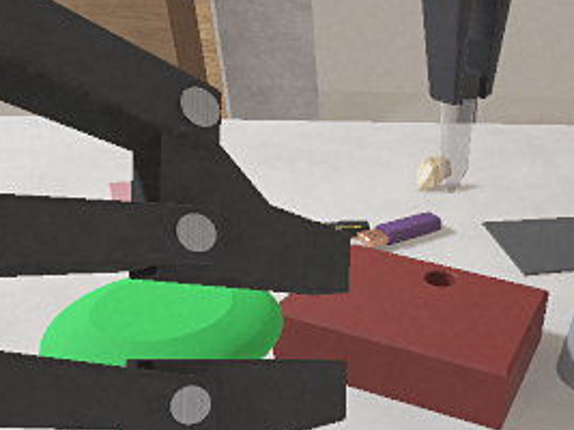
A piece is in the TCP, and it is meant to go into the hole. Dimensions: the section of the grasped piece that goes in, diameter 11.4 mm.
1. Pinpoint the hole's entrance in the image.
(440, 278)

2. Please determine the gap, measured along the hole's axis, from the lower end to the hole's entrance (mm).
35

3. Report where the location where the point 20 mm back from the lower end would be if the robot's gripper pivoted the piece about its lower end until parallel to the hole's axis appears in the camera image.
(454, 140)

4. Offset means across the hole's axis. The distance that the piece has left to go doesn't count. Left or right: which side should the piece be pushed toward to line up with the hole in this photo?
left

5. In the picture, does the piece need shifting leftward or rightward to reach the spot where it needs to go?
It needs shifting leftward.

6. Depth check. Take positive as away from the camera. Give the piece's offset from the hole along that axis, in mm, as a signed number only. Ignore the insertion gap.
+5

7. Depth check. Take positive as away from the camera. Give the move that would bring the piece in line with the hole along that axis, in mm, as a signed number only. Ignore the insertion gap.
-5

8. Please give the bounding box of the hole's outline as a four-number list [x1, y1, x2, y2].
[424, 270, 456, 286]

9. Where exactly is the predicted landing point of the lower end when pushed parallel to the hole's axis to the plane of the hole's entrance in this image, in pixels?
(446, 272)

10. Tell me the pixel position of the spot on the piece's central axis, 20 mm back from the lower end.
(455, 140)

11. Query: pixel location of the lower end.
(451, 192)

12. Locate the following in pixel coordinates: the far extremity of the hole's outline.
(441, 270)

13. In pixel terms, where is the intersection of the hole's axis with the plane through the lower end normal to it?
(445, 196)

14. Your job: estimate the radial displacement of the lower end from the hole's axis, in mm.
6
